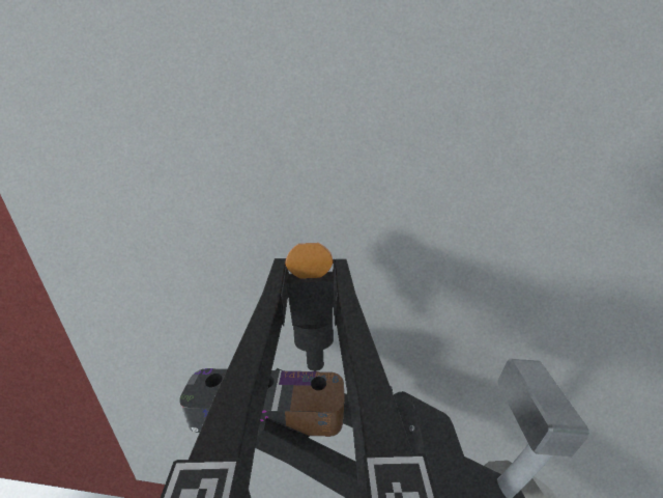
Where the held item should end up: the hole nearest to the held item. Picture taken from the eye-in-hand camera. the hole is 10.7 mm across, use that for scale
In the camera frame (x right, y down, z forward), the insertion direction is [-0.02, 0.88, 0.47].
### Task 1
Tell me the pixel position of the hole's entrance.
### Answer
(318, 383)
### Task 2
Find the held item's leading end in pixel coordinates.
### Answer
(315, 365)
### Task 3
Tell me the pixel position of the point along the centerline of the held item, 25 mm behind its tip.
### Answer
(313, 329)
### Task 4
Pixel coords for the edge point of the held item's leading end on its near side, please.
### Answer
(315, 371)
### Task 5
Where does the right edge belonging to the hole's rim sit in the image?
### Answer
(326, 383)
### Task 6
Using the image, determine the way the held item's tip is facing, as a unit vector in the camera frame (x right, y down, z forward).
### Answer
[0.04, 0.96, 0.26]
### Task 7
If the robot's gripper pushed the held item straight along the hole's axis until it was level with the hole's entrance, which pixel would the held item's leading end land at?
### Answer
(315, 389)
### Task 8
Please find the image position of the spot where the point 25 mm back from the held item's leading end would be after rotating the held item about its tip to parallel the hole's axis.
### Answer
(315, 335)
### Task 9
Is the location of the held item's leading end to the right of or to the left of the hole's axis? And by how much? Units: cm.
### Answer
0.19 cm left
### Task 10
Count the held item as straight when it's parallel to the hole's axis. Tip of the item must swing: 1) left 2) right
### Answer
1
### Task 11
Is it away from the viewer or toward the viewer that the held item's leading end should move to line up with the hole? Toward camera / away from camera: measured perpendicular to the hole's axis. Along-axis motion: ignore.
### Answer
away
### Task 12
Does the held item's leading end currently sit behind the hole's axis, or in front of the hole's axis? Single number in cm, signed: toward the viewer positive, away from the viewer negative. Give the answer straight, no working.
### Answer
+0.45
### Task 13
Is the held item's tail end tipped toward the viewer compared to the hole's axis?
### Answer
no
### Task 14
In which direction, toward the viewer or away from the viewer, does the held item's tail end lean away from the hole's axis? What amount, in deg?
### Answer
13° away
